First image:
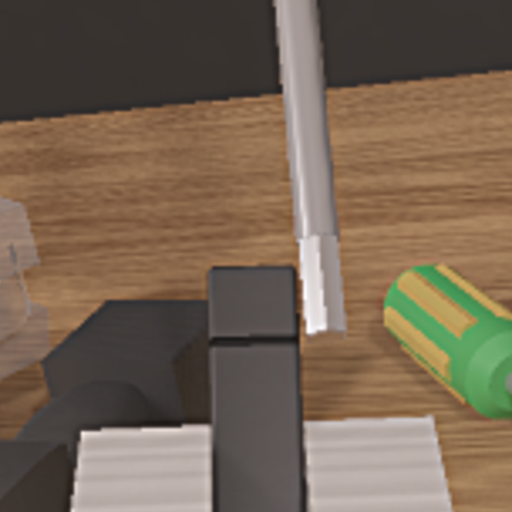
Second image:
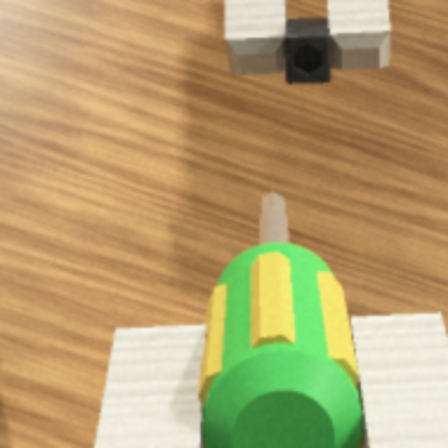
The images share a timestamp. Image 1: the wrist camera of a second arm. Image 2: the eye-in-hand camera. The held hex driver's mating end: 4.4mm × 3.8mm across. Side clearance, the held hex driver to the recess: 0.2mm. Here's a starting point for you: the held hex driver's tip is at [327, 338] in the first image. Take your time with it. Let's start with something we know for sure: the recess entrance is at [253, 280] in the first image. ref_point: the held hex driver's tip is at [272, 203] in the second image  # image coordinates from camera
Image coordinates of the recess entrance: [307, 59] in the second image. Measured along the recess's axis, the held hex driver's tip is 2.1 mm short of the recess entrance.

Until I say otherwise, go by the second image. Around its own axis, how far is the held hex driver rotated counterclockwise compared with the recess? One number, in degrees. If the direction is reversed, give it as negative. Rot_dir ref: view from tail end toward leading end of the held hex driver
-3
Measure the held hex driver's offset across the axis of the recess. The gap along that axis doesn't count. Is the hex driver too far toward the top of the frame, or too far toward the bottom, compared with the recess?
Too far toward the bottom
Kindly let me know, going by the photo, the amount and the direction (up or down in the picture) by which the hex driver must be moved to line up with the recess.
Up, 23.9 mm
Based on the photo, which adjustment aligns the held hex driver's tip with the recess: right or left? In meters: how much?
right, 0.0057 m
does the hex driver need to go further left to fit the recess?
no
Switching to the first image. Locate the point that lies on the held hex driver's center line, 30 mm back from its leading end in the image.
[301, 62]
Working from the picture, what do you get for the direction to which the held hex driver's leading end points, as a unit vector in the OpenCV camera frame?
[0.07, 0.91, -0.42]
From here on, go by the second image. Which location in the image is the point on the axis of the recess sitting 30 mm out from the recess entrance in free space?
[306, 90]
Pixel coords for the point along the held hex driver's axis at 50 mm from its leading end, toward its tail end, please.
[277, 307]
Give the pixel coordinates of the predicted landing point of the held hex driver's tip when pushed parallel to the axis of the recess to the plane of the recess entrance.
[273, 200]
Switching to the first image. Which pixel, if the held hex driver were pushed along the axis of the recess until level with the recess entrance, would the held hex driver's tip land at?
[328, 358]
